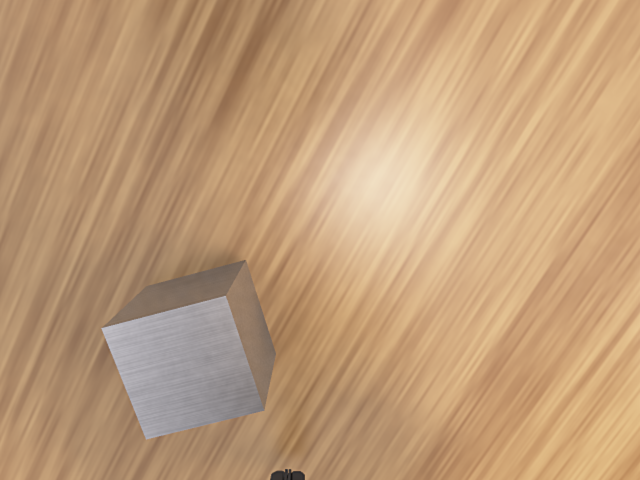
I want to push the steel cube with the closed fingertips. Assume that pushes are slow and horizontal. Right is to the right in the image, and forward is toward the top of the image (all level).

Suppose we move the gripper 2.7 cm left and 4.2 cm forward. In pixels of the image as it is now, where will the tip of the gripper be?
[188, 345]

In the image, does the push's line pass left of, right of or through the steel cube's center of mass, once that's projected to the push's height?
Left of it

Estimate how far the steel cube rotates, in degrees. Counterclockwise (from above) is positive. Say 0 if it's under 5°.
-25
